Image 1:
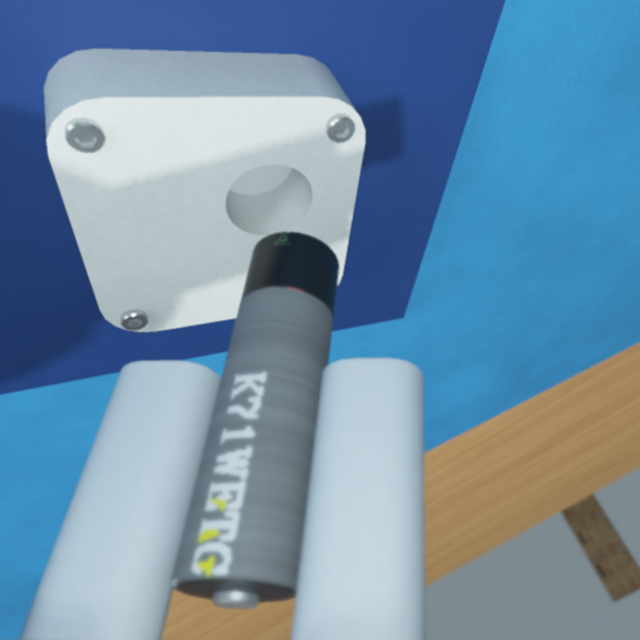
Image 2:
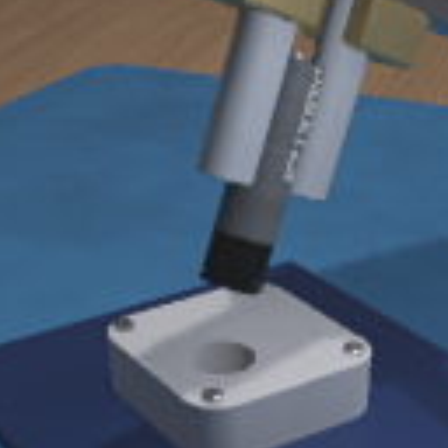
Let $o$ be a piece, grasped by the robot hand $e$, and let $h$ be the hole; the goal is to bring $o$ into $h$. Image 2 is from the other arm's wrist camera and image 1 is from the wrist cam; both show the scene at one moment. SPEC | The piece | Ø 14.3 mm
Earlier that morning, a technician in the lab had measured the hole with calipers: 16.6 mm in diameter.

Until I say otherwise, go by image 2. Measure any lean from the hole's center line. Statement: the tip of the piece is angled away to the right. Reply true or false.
false

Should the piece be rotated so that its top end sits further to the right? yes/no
no

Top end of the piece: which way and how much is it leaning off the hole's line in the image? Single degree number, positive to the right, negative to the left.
16.9°

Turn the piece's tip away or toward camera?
away

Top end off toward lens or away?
away

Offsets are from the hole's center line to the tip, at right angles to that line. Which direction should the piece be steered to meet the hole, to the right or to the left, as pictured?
It should be steered to the left.

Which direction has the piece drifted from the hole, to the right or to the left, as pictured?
It has drifted to the right.

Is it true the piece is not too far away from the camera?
Yes
